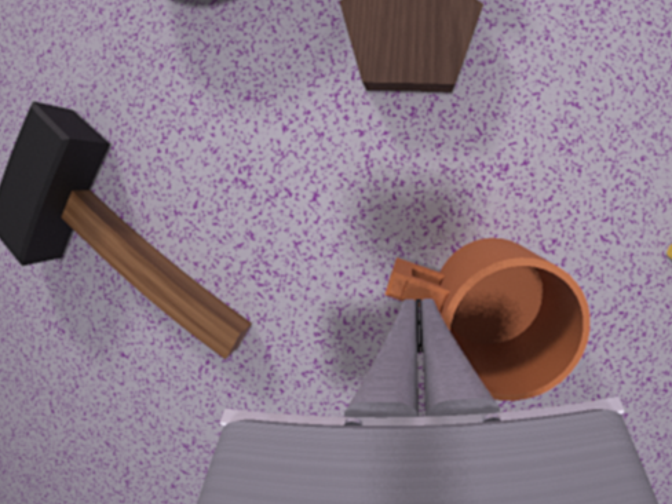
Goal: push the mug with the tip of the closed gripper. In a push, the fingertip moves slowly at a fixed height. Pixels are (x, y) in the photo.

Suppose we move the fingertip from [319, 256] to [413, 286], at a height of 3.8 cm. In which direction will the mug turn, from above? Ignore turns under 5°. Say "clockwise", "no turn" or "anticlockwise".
no turn
